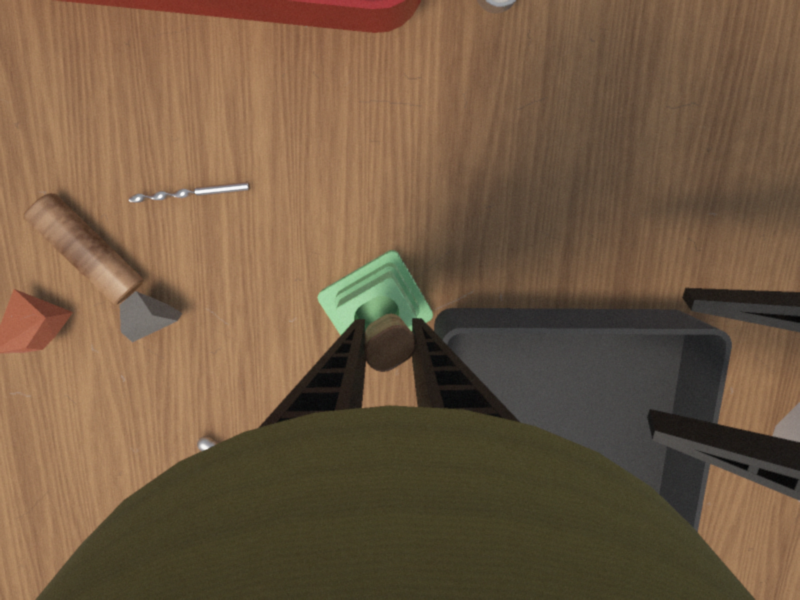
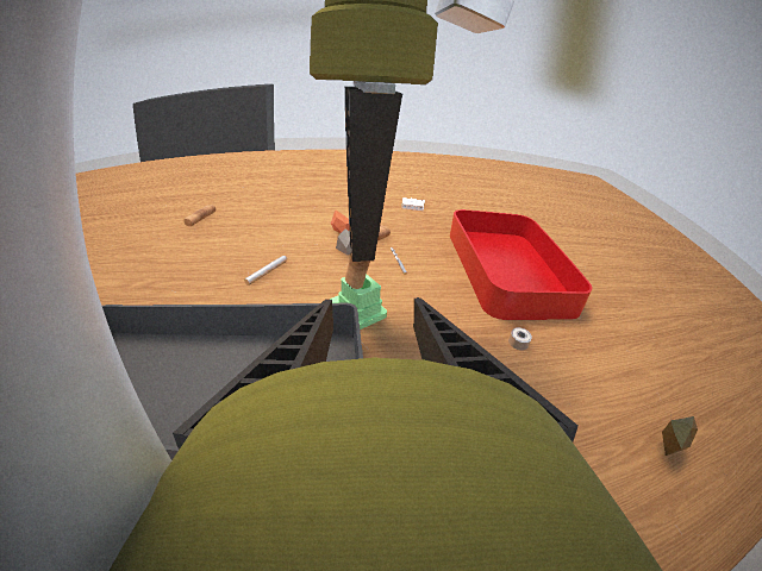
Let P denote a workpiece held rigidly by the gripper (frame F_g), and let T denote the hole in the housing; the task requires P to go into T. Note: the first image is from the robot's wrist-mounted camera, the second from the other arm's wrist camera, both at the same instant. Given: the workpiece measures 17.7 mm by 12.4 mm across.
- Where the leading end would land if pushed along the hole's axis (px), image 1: (385, 330)
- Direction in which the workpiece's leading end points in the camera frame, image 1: [-0.06, -0.04, 1.00]
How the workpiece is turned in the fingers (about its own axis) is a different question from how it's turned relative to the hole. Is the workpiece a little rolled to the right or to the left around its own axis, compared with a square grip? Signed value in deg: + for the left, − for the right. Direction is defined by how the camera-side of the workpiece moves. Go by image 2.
-31
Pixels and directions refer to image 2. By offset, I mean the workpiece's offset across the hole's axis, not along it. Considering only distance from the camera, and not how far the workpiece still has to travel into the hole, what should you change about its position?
Move it farther from the camera
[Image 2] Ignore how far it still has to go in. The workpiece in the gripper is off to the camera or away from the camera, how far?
To the camera, 4.2 mm.
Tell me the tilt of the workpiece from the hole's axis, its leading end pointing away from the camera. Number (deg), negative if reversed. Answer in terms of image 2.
+1
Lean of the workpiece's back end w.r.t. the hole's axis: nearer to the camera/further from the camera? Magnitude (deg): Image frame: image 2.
Nearer, 1°
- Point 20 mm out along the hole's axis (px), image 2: (361, 261)
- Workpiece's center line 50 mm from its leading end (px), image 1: (390, 347)
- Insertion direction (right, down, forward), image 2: [-0.06, 0.82, 0.57]
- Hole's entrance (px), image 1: (376, 315)
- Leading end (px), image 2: (353, 282)
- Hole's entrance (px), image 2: (360, 282)
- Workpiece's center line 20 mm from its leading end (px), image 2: (359, 263)
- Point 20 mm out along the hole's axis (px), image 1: (375, 330)
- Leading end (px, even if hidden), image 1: (385, 331)
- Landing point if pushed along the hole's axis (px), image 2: (353, 284)
